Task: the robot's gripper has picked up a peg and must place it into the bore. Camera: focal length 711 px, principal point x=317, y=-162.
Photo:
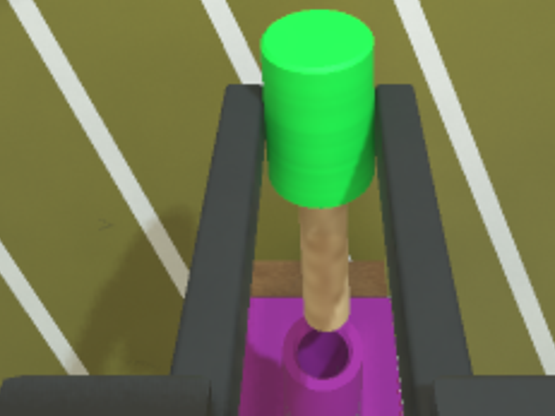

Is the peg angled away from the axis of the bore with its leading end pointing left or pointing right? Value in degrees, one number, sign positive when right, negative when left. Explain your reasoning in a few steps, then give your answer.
Leading end at x=326, y=310
30 mm back along its center line: x=320, y=130
If it were straight, that would be at x=327, y=133
The difference has a component of 7.5 px left
At about 7.72 px/mm, that's 7.5 / 7.72 = 1.0 mm
Its rear end leans asin(1.0 / 30) = 2° that way, so its leading end points right
Final answer: 2
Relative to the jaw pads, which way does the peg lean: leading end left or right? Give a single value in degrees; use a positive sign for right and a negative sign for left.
2
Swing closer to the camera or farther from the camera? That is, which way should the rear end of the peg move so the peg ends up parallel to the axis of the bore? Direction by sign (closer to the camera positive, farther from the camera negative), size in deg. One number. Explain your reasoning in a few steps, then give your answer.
Leading end at x=326, y=310
30 mm back along its center line: x=320, y=130
If it were straight, that would be at x=327, y=133
The difference has a component of 3.4 px farther from the camera
At about 5.32 px/mm, that's 3.4 / 5.32 = 0.6 mm
Its rear end leans asin(0.6 / 30) = 1° that way, so its leading end points closer to the camera
Final answer: 1
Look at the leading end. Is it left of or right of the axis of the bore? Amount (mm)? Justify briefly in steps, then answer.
Leading end at x=326, y=310, bore at x=322, y=349
Gap along the axis ≈ 7.0 mm
Pushed straight in, it lands at x=326, y=346
Its miss has a component of 3.6 px right
Scale that way ≈ 6.93 px/mm
Offset = 3.6 / 6.93 = 0.5 mm
Final answer: Right, 0.5 mm
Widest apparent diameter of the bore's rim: 51 px
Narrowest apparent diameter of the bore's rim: 50 px
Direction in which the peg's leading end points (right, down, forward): [0.03, 0.96, 0.28]
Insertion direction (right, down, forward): [0.00, 0.96, 0.30]
